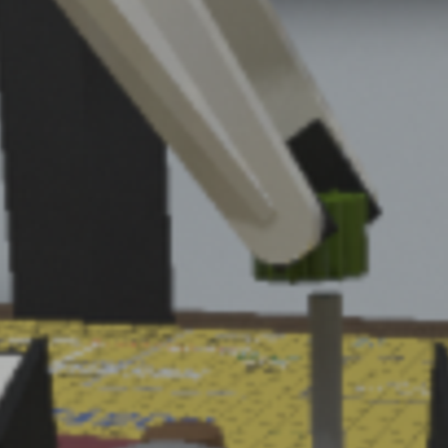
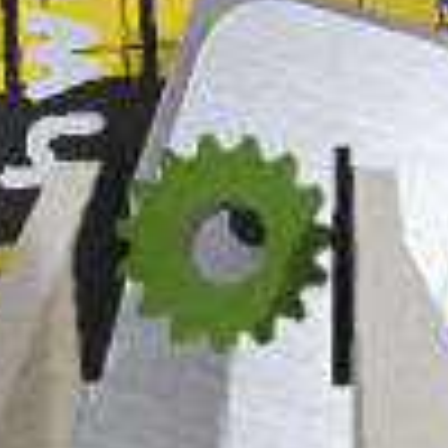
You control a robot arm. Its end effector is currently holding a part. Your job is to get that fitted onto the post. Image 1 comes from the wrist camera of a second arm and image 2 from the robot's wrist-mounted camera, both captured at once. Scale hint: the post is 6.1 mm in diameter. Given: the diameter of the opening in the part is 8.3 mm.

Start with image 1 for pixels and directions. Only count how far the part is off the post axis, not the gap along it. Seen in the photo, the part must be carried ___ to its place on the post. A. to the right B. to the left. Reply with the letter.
A
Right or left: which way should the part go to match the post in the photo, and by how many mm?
Right, 2.5 mm
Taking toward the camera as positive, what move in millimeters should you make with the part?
3.4 mm
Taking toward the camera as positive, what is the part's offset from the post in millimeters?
-3.4 mm
